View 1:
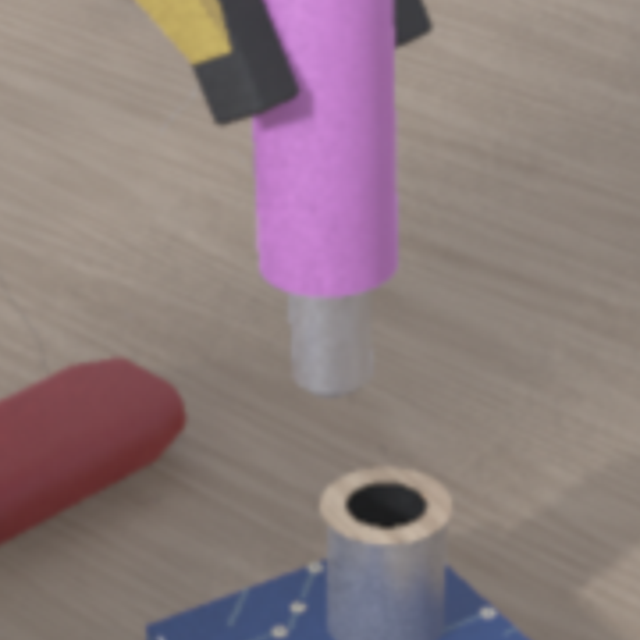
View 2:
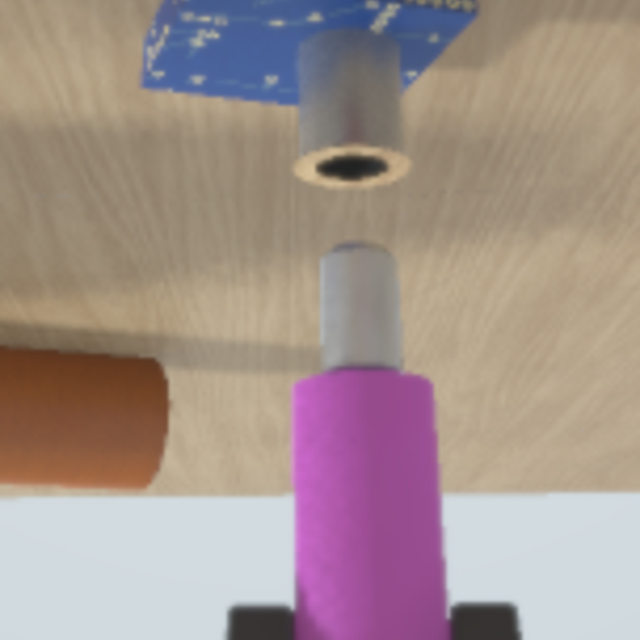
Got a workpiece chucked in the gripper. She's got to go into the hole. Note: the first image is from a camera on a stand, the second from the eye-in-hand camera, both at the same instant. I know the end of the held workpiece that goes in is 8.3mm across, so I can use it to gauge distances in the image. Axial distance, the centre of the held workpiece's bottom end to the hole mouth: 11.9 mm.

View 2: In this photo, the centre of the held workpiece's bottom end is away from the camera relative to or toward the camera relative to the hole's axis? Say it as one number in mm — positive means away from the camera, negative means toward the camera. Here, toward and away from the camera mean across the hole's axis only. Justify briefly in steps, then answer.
View 2: leading end at (358,250), hole at (352,167)
View 1: leading end at (333,383), hole at (386,505)
Let g be the gap along the axis, d the offset away from view 2's camera, and s the offset to the right in view 2
s ≈ 0.3 mm
In view 2 it looks 8.7 mm out along the axis: 0.94 g + 0.35 d = 8.7
In view 1 it looks -5.5 mm across the axis (right is positive): 0.79 d + 0.61 s = -5.5
Solving: g = 11.9 mm, d = -7.2 mm
=> -7.2
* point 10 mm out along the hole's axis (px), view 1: (386,423)
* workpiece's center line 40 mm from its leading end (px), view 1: (320,25)
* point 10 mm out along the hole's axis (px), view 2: (355,252)
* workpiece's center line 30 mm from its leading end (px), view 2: (369,565)
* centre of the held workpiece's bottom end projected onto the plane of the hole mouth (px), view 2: (354,144)
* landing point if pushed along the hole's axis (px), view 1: (334,479)
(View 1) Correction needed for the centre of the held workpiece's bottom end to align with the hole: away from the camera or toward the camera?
toward
